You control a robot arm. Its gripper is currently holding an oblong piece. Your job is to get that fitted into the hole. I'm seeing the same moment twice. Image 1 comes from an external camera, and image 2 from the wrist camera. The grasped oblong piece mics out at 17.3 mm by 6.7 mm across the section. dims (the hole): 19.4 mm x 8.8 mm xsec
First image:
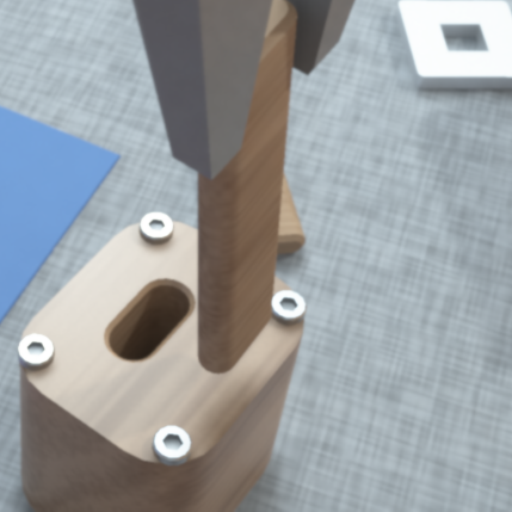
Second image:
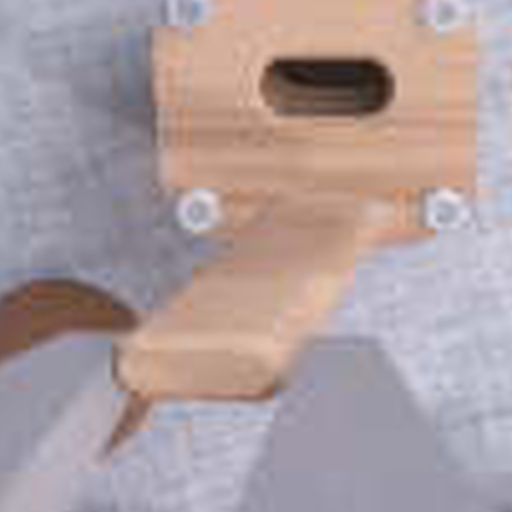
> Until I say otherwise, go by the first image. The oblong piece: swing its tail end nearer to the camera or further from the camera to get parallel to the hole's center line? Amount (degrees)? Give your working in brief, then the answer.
If it were straight, the oblong piece would be seen about 36° from end-on
It's seen about 30° from end-on
Its tail end leans 36 - 30 = 6° nearer to the camera, so its tip points further from the camera
Answer: 6° further
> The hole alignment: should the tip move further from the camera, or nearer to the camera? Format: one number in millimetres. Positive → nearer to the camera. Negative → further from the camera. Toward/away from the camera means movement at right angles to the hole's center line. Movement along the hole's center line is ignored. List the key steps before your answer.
Tip at [234, 337], hole at [150, 319]
Gap along the axis ≈ 8.9 mm
Pushed straight in, it lands at [229, 366]
Its miss has a component of 33.5 px nearer to the camera
Scale that way ≈ 4.56 px/mm
Offset = 33.5 / 4.56 = 7.3 mm
Answer: -7.3
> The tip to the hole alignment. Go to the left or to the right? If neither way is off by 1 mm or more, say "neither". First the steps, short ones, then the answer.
Tip at [234, 337], hole at [150, 319]
Gap along the axis ≈ 8.9 mm
Pushed straight in, it lands at [229, 366]
Its miss has a component of 85.3 px to the right
Scale that way ≈ 5.57 px/mm
Offset = 85.3 / 5.57 = 15.3 mm
Answer: left
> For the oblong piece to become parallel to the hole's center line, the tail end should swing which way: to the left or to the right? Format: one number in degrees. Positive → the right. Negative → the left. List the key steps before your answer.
Tip at [234, 337]
50 mm back along its center line: [242, 161]
If it were straight, that would be at [273, 139]
The difference has a component of 27.8 px to the left
At about 7.01 px/mm, that's 27.8 / 7.01 = 4.0 mm
Its tail end leans asin(4.0 / 50) = 5° that way, so its tip points to the right
Answer: 5
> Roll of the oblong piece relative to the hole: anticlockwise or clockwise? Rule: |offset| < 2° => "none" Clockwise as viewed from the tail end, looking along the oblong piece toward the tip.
none
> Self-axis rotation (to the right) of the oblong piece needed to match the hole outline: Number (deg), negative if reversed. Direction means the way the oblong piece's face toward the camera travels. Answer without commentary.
0
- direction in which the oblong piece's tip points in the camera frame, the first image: [0.09, 0.62, 0.78]
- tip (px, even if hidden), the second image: [328, 213]
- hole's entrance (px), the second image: [324, 88]
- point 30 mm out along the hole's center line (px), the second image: [314, 120]
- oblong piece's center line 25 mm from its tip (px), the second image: [296, 251]
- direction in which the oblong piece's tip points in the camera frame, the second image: [0.05, -0.26, 0.96]
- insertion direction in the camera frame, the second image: [-0.07, -0.29, 0.96]
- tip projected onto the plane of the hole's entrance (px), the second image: [331, 200]
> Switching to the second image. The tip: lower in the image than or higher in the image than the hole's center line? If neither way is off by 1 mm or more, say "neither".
lower
